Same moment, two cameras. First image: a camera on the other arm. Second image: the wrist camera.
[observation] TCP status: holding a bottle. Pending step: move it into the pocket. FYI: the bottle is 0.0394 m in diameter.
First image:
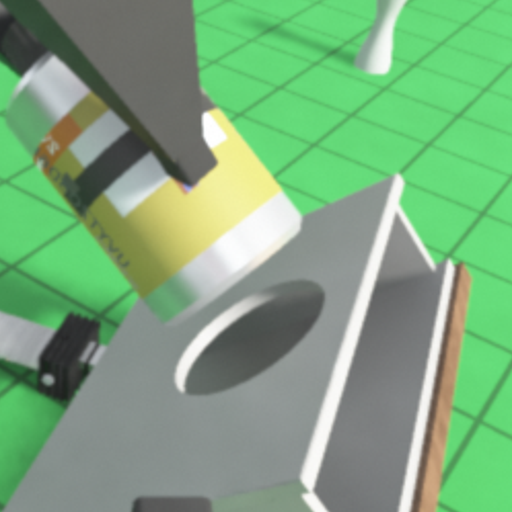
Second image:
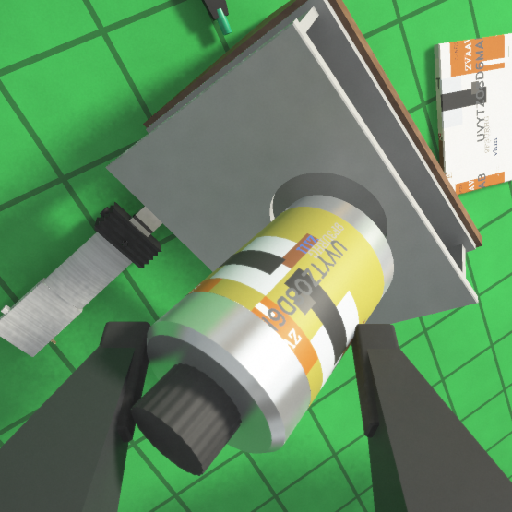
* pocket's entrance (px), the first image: [247, 335]
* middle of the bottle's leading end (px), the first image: [235, 278]
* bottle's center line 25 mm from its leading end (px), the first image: [167, 190]
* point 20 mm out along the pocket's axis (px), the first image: [200, 271]
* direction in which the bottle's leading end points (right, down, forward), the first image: [0.62, 0.79, 0.03]
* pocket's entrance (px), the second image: [327, 223]
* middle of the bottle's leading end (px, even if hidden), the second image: [337, 248]
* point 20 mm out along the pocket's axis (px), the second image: [313, 263]
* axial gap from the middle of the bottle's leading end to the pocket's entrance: 15.4 mm
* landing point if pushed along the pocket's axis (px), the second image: [345, 218]
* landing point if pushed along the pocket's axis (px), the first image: [271, 328]

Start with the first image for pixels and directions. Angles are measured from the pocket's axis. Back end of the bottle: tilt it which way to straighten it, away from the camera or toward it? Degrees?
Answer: Toward the camera, 18°

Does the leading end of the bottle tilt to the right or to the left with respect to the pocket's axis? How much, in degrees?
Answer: 2° right

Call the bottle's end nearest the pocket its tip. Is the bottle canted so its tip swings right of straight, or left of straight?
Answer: Right

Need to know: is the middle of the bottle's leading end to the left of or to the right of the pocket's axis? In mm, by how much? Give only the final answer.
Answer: 5.5 mm right

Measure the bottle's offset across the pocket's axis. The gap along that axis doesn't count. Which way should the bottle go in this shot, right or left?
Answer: It should go left.

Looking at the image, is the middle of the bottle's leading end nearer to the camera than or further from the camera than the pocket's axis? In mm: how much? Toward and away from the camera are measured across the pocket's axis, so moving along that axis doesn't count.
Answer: 4.8 mm nearer

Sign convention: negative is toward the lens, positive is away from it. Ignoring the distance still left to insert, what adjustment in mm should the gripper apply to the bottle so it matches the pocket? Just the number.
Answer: 4.8

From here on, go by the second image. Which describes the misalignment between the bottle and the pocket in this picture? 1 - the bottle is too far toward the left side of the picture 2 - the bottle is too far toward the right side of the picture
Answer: 2

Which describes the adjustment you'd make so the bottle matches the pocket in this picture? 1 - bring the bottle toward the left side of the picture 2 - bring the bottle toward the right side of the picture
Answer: 1
